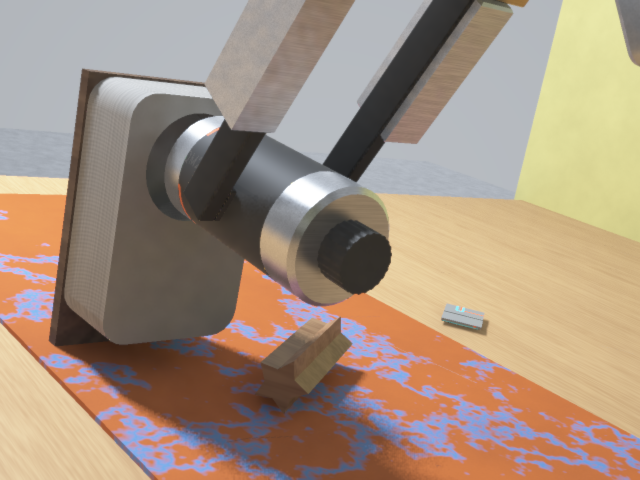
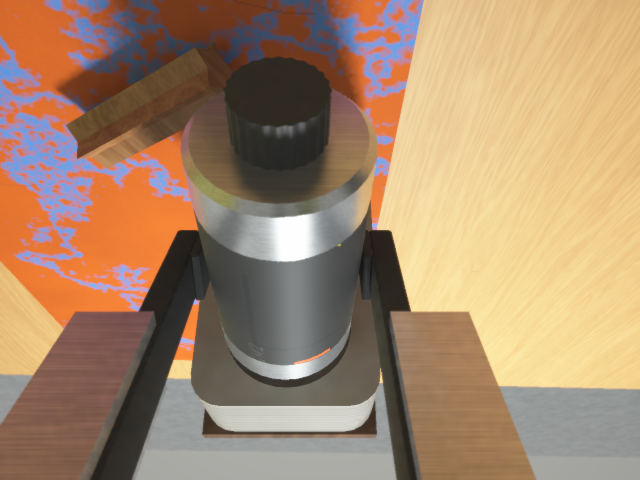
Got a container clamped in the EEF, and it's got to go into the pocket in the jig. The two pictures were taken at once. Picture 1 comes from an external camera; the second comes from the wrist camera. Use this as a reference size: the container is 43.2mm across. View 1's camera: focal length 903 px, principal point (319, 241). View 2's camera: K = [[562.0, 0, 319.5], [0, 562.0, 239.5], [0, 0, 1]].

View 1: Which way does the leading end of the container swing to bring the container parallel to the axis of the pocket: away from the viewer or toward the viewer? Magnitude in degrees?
0°
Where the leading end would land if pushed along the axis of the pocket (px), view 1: (196, 160)
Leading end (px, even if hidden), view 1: (210, 167)
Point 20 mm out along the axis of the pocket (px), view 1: (222, 180)
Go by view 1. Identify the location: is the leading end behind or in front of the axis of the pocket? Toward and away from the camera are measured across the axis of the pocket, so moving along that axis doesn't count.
In front
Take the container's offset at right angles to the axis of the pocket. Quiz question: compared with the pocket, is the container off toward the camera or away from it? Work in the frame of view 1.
Toward it
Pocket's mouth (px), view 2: (288, 325)
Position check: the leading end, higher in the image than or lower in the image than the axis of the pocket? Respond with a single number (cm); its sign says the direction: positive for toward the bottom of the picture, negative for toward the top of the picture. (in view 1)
-0.3
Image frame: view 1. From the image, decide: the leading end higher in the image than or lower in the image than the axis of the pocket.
Higher
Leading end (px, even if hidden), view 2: (287, 321)
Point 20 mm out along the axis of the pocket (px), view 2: (285, 301)
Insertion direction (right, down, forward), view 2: [0.00, 0.52, 0.85]
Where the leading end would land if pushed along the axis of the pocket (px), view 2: (288, 333)
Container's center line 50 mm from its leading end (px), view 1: (281, 211)
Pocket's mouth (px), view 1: (195, 168)
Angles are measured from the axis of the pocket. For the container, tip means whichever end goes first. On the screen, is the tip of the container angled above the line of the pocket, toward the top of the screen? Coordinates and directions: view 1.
Yes
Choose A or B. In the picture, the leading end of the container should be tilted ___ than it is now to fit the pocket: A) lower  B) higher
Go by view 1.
A
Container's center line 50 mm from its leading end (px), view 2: (283, 234)
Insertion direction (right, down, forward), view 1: [-0.63, -0.30, 0.71]
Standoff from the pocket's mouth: 1.1 cm
